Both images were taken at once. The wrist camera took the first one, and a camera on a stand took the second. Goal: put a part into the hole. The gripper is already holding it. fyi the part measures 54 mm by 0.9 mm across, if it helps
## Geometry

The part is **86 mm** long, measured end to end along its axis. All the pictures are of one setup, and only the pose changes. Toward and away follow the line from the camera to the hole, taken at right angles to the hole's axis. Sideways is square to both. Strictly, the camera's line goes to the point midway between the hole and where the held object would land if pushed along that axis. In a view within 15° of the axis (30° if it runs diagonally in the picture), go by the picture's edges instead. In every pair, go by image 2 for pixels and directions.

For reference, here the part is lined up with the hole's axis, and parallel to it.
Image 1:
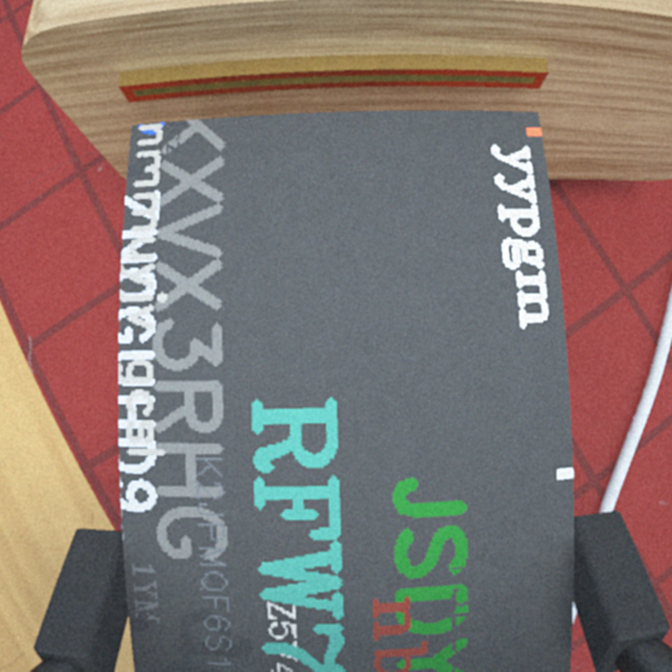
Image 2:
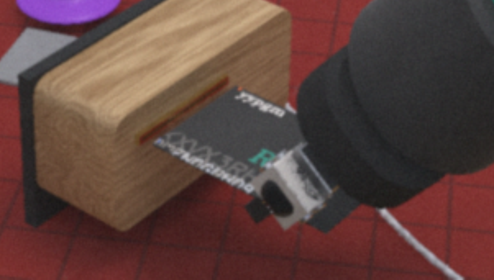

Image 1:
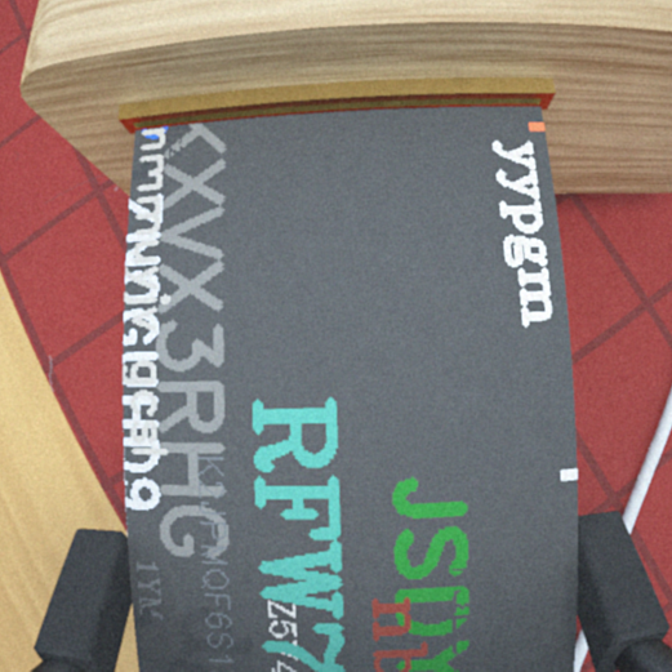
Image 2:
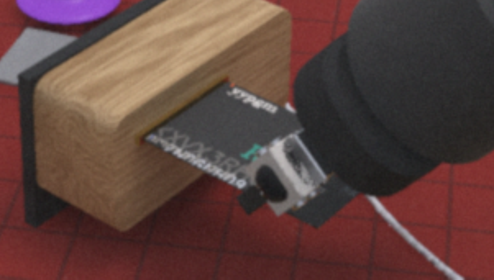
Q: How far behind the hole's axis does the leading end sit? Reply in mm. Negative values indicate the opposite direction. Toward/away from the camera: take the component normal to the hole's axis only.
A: 0.0

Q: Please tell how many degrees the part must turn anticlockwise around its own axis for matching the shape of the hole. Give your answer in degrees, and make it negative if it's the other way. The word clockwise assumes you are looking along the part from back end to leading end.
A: 0.0

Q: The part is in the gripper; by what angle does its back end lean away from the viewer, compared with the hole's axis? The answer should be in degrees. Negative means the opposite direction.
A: 0.0

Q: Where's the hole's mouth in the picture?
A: [185, 109]

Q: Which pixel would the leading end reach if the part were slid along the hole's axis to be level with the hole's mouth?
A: [185, 109]

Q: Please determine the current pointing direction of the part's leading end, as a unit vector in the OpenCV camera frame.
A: [-0.78, -0.30, 0.55]

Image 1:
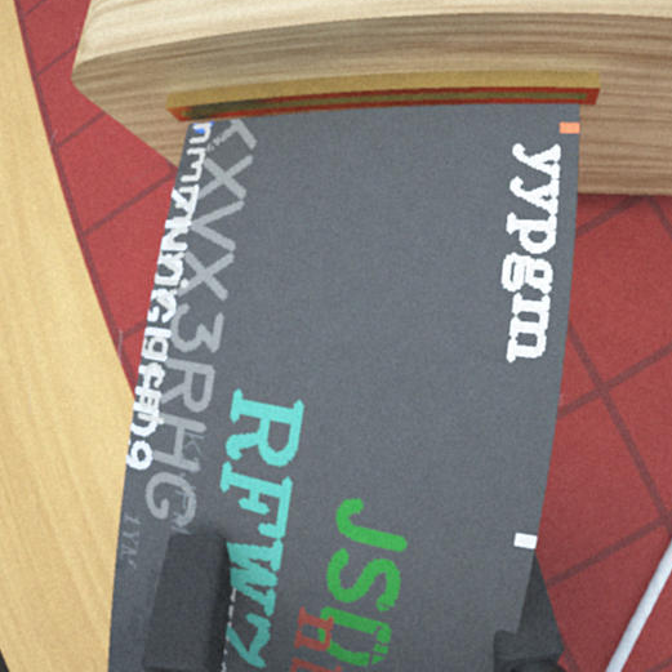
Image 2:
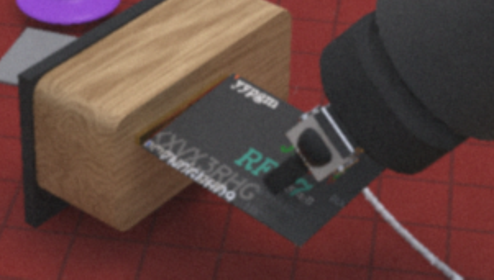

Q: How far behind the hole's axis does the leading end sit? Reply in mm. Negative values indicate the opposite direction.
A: -2.4

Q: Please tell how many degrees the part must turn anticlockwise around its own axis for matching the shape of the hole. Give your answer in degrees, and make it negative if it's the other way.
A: -11.7

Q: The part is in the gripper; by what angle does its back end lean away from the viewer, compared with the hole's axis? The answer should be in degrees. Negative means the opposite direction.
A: -4.0

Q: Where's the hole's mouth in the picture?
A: [185, 109]

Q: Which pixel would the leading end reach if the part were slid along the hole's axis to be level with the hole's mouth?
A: [183, 106]

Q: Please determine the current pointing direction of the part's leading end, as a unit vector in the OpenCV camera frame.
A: [-0.71, -0.34, 0.62]

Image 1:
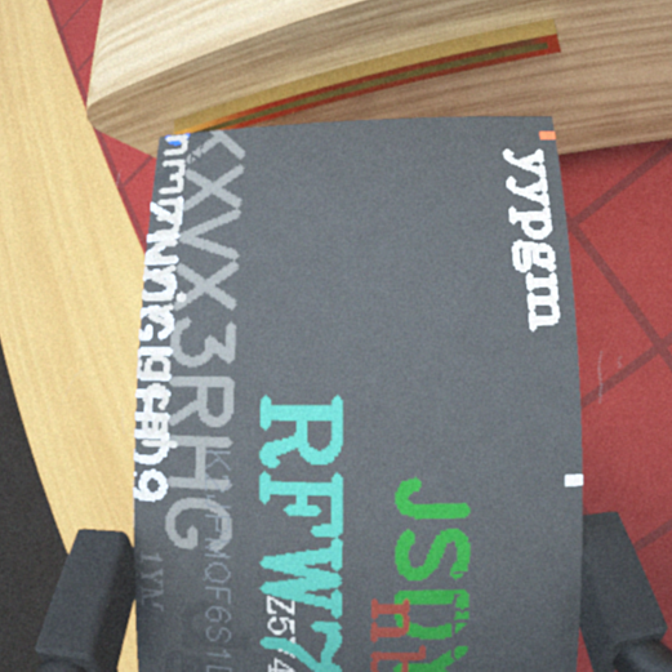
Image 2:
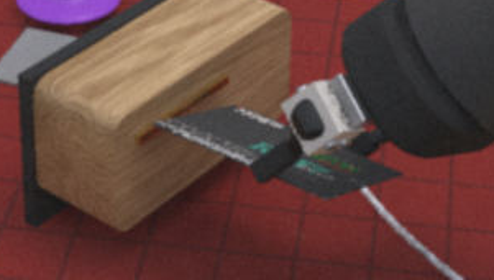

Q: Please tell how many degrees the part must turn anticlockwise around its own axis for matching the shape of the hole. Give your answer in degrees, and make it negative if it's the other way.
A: 18.9

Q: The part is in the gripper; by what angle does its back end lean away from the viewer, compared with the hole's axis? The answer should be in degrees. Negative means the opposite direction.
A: -3.1

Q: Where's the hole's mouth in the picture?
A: [185, 109]

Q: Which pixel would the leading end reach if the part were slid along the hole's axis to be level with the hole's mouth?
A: [185, 109]

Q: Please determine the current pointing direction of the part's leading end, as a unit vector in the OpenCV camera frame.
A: [-0.77, -0.24, 0.59]

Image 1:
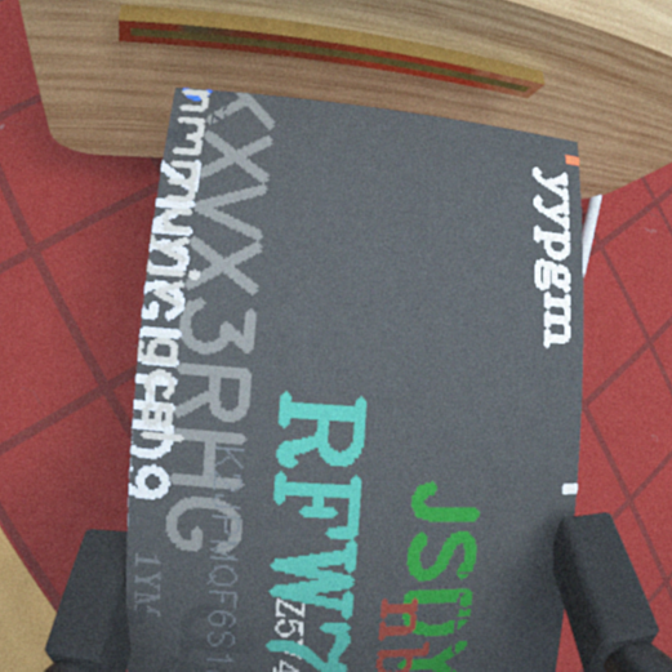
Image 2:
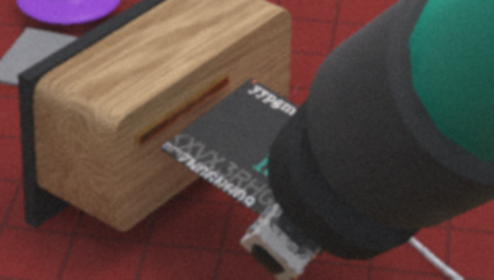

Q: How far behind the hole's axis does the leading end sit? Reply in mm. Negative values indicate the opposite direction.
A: 4.9

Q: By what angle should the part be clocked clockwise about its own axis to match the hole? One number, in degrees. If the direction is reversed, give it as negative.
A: 9.9

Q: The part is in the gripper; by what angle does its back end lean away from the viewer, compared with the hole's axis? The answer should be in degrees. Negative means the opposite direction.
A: -1.8

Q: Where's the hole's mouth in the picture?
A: [185, 109]

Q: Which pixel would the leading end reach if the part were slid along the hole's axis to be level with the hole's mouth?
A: [193, 106]

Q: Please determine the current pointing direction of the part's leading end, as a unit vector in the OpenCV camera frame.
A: [-0.72, -0.37, 0.59]

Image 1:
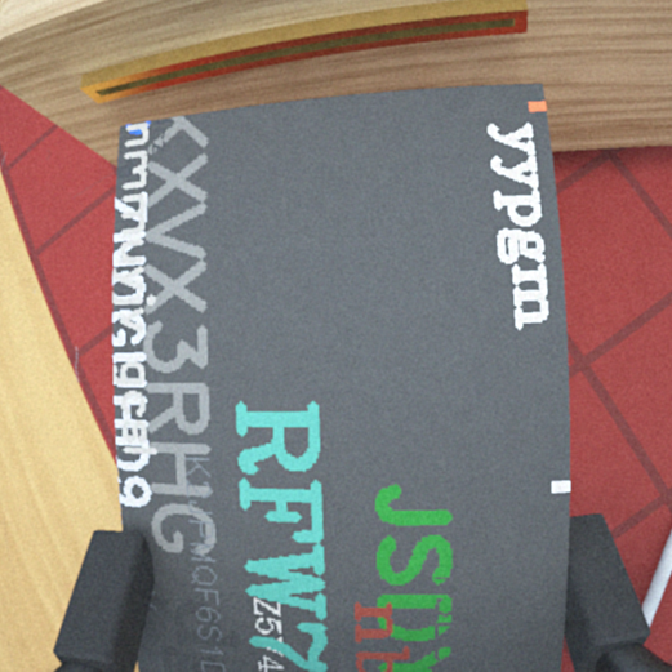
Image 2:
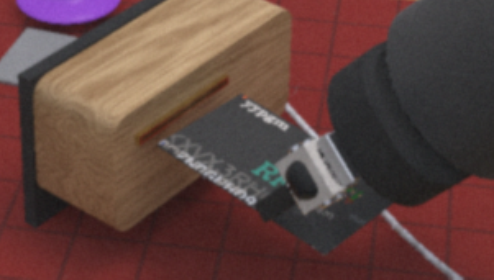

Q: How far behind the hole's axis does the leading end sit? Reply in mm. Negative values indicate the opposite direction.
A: 4.6

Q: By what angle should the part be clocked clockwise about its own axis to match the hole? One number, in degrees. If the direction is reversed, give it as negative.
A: -3.4

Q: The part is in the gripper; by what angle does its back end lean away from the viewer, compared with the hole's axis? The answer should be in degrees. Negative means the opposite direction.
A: 3.4

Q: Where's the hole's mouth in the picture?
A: [185, 109]

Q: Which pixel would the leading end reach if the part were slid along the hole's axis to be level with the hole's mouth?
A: [190, 113]

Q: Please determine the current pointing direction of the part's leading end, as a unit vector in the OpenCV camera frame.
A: [-0.76, -0.40, 0.51]
